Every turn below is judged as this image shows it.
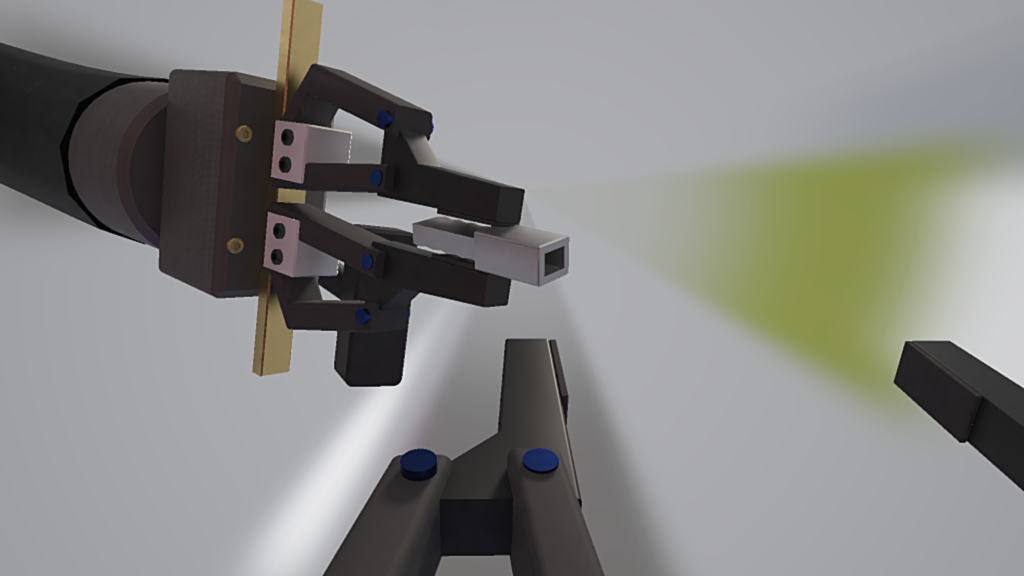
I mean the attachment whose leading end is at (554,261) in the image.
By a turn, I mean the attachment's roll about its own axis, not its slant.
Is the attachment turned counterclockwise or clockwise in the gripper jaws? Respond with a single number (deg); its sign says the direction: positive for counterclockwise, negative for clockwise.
14

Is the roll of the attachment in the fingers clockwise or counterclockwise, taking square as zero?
Counterclockwise
